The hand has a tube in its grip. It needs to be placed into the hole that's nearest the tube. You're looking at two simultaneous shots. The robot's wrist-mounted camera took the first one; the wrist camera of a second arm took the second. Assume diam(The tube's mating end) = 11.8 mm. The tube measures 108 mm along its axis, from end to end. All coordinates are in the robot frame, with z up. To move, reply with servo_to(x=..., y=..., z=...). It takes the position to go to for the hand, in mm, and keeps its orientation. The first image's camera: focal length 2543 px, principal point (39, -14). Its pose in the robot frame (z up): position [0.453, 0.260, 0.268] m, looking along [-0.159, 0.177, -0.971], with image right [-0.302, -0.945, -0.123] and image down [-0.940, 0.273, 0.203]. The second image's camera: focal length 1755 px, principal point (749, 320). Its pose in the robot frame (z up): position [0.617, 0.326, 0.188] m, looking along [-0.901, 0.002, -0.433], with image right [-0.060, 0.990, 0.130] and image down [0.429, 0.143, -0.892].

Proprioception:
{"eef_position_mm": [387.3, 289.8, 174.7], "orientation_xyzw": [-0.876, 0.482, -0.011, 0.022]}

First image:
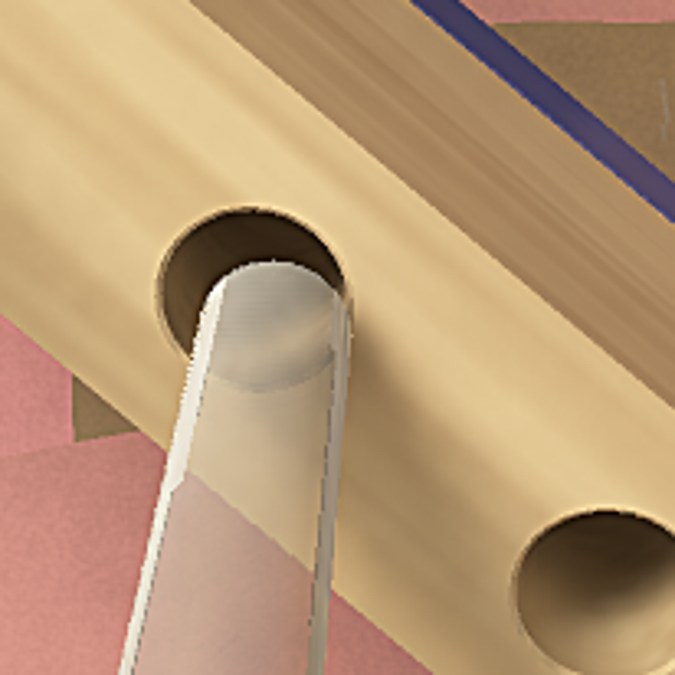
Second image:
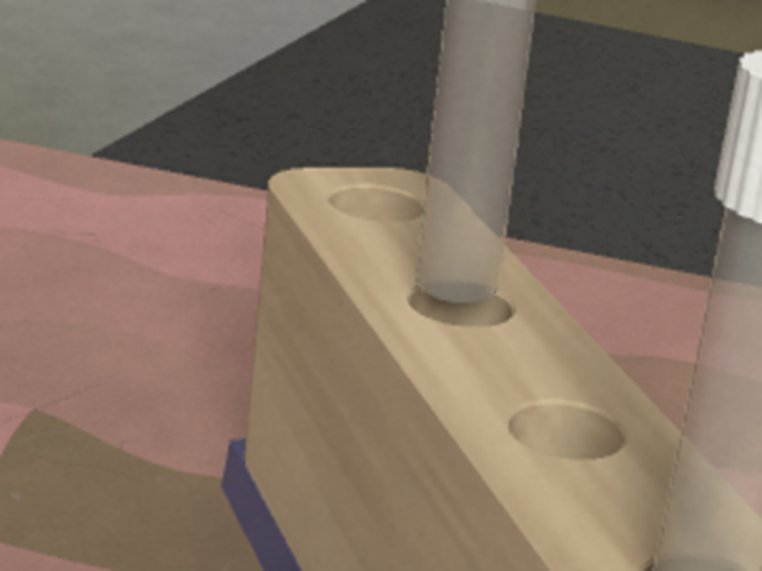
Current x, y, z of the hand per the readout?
[387.3, 289.8, 174.7]

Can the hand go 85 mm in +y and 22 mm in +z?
servo_to(x=387.3, y=374.8, z=196.7)

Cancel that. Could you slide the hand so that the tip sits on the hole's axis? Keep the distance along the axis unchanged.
servo_to(x=389.4, y=291.1, z=174.7)
